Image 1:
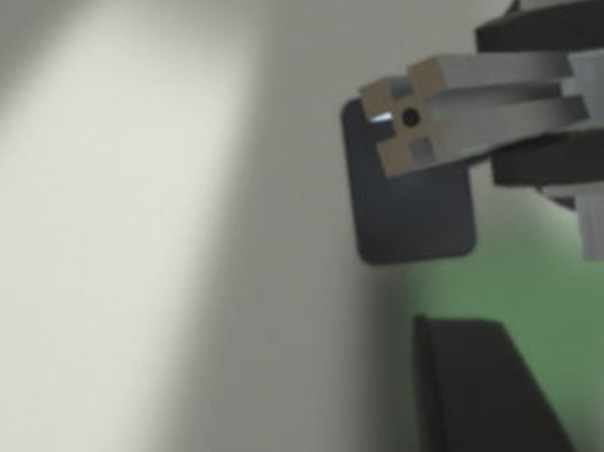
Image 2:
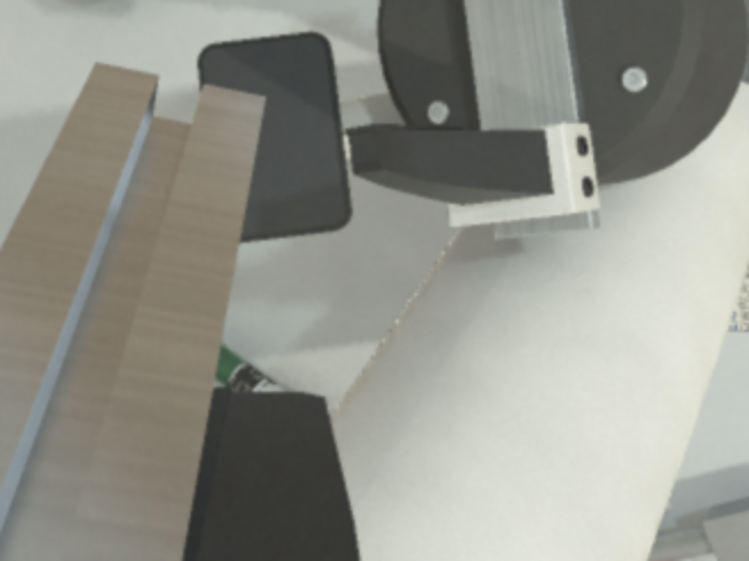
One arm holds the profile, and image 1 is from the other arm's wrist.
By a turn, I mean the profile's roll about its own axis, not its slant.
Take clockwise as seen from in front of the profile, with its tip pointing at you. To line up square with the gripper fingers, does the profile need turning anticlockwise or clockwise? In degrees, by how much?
14° clockwise
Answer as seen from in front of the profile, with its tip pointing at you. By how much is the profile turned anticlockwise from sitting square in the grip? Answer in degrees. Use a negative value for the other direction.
14
